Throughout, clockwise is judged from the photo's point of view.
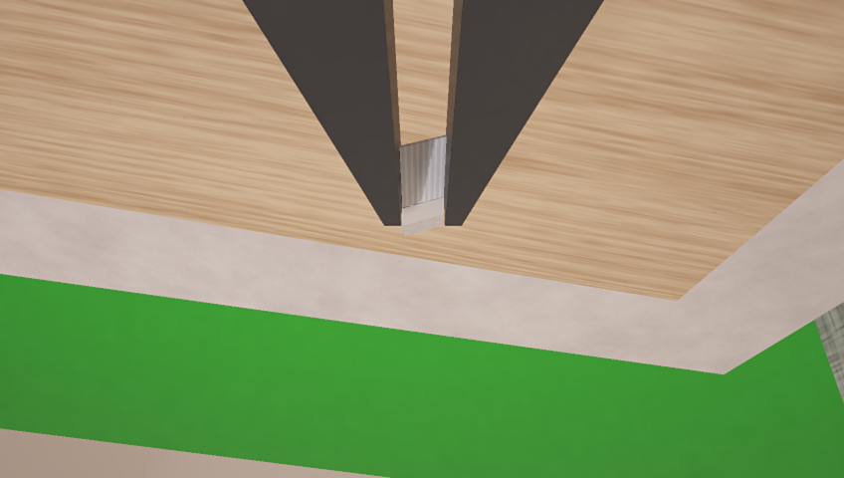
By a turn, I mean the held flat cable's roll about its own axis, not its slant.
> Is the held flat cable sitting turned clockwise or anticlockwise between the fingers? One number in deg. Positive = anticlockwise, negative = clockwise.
20
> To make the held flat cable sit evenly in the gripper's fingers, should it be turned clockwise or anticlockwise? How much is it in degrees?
20 degrees clockwise
